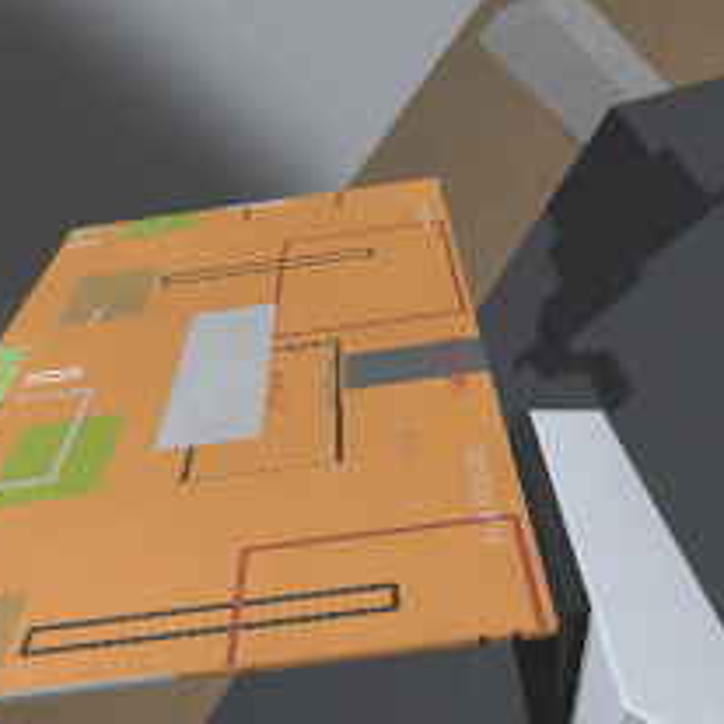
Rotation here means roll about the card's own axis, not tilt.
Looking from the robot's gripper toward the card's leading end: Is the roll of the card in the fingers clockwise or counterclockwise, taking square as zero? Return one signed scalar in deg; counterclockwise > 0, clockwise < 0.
9
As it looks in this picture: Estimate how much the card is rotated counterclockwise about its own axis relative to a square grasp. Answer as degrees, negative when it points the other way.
9
